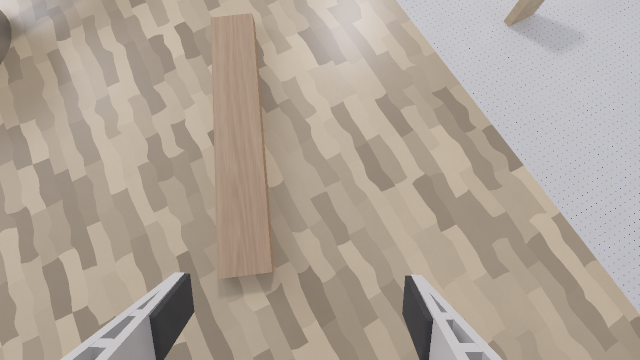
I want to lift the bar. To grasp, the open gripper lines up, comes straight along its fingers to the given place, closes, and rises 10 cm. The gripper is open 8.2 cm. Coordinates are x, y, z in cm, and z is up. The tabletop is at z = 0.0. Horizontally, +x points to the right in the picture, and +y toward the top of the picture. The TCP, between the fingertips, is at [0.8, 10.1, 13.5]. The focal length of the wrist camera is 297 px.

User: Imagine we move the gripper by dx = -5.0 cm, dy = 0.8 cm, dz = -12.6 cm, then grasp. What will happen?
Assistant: It's held firmly, and lifts cleanly.

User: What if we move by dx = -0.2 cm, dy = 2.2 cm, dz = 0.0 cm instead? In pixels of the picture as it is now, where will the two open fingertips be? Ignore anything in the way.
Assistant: [195, 235] and [395, 237]

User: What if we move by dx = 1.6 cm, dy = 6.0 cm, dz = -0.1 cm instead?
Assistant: [243, 150] and [427, 151]
